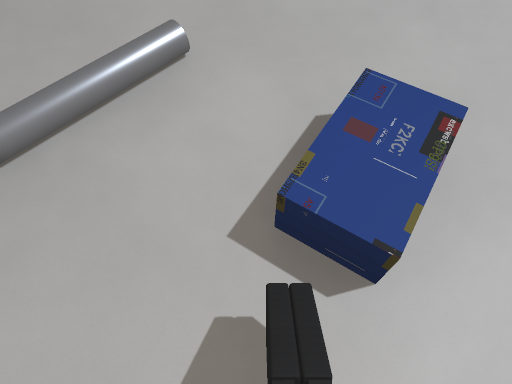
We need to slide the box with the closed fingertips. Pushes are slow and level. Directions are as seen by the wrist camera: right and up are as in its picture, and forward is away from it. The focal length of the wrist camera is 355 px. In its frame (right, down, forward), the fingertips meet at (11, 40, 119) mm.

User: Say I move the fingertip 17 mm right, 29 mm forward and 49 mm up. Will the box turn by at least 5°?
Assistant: Yes
